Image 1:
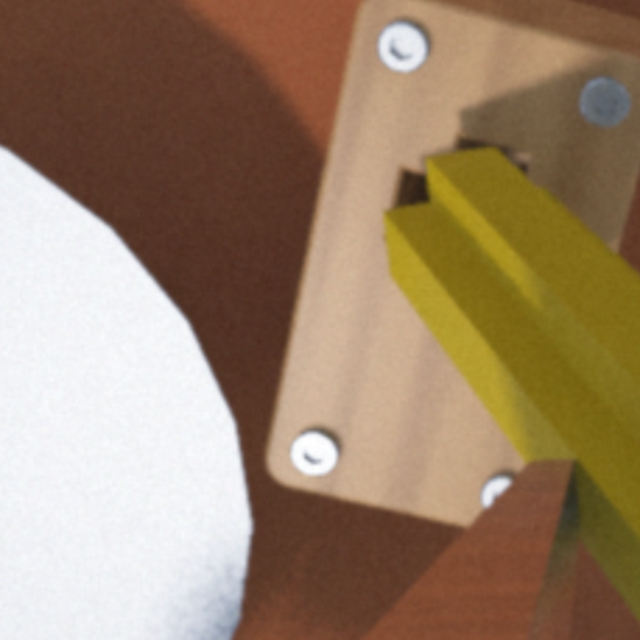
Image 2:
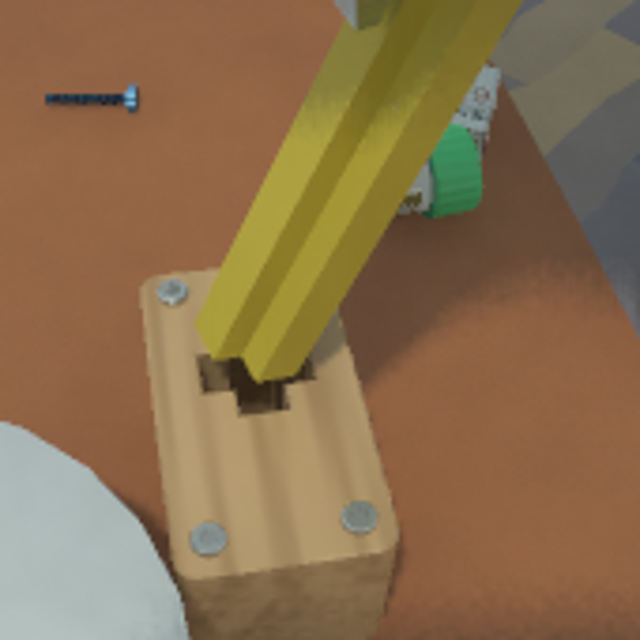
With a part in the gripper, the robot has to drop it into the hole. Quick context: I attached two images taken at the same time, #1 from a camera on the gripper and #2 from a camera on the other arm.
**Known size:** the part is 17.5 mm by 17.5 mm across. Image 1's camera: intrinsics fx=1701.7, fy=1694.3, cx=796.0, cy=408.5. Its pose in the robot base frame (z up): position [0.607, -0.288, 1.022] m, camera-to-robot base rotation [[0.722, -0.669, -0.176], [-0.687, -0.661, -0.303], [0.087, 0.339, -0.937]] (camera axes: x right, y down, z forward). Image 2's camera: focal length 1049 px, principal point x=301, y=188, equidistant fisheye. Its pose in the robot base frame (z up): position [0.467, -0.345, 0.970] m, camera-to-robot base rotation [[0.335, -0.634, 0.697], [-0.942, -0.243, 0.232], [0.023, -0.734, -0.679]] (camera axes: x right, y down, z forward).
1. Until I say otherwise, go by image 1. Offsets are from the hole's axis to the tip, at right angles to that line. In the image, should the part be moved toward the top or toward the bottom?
Bottom
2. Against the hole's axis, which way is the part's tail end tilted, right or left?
Right
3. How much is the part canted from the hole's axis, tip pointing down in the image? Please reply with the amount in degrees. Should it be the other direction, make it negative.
-6
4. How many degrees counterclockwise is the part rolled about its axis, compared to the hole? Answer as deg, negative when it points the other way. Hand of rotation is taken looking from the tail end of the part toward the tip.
18
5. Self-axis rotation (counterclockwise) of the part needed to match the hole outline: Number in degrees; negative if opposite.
-18
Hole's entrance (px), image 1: x=476, y=225
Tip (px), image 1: x=467, y=230
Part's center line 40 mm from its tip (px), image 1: x=595, y=373
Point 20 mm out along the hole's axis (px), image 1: x=458, y=272
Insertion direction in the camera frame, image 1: [-0.09, -0.34, 0.94]
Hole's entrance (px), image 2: x=256, y=365
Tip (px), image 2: x=251, y=335
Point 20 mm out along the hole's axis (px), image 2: x=254, y=282
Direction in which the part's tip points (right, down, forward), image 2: [-0.38, 0.72, 0.57]
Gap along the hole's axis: 6.8 mm
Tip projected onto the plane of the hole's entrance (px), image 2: x=251, y=361
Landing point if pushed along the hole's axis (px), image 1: x=473, y=215
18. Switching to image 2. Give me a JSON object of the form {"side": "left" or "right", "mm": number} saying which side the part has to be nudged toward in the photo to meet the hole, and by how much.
{"side": "right", "mm": 0.7}
